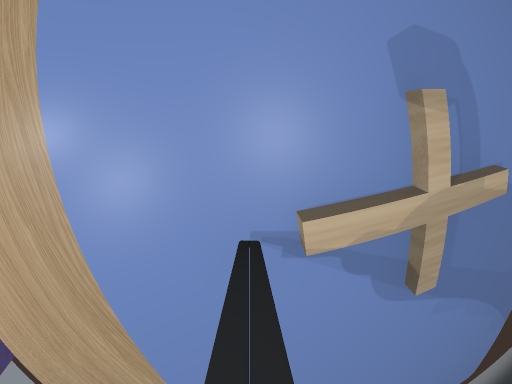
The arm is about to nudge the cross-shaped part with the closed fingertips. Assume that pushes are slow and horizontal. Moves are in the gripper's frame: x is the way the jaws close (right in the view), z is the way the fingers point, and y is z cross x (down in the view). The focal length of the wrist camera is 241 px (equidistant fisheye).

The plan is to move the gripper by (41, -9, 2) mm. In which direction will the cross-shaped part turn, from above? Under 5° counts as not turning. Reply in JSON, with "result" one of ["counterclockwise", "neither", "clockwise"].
{"result": "neither"}
